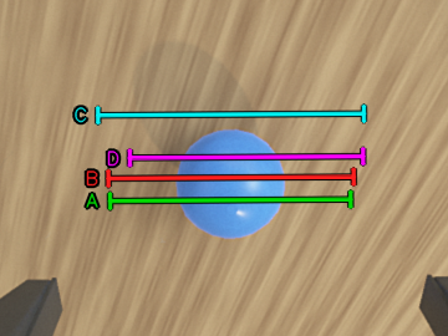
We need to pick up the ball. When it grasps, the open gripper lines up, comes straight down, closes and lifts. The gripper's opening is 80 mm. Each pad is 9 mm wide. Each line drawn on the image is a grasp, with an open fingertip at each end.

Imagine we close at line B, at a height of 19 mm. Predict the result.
It's held firmly, and lifts cleanly.
